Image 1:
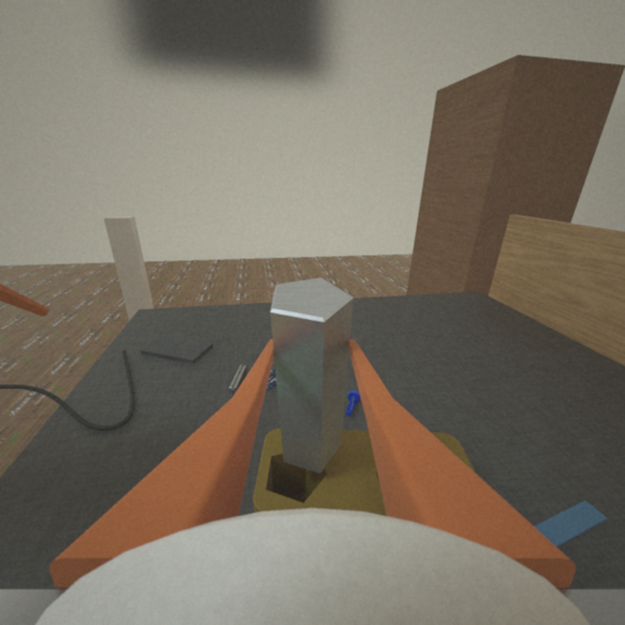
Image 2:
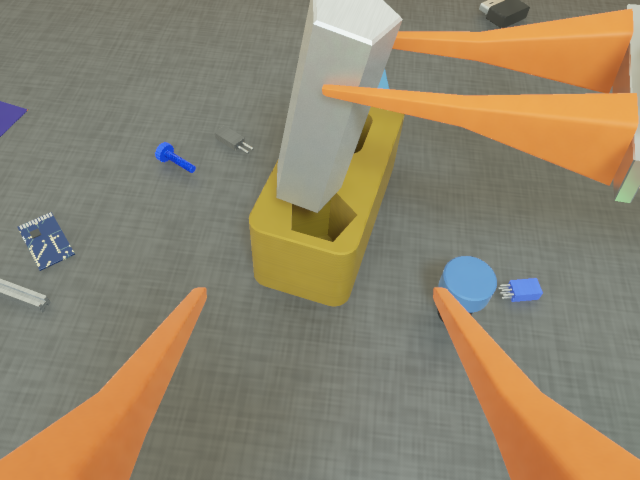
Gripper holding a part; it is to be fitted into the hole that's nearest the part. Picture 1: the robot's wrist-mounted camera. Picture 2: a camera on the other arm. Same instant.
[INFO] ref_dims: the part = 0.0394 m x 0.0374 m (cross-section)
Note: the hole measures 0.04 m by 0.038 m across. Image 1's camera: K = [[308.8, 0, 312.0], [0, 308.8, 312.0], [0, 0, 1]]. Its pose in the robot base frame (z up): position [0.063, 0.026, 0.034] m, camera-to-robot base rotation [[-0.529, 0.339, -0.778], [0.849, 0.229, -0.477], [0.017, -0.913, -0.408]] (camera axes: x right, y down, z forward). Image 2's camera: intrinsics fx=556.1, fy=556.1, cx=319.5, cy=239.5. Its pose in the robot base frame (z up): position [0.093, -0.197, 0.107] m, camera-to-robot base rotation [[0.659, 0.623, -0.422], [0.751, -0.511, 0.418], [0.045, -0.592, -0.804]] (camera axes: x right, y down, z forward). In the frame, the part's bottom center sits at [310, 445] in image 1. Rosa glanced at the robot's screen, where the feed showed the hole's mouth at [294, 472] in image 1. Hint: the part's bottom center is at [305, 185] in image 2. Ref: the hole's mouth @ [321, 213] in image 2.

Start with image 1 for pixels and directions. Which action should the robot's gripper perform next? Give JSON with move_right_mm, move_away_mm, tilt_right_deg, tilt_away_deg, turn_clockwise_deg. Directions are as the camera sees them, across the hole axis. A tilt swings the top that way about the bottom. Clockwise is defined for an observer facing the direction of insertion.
{"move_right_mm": -9.9, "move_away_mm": -12.5, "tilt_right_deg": 1, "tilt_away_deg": 9, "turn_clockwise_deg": 1}
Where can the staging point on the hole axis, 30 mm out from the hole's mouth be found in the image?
[294, 437]
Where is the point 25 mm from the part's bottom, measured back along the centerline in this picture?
[309, 421]
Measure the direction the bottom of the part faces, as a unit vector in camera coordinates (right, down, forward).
[0.00, 0.84, 0.55]
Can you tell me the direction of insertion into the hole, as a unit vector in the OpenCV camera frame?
[-0.02, 0.91, 0.41]
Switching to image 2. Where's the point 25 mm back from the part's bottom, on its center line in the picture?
[313, 156]
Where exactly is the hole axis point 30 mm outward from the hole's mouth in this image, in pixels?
[323, 178]
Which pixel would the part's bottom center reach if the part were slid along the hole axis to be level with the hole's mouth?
[305, 196]
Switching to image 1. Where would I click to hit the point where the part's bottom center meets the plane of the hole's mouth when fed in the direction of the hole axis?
[309, 456]
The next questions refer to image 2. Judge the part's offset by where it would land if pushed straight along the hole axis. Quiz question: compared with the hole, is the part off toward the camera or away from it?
Away from it
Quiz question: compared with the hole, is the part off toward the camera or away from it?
Away from it
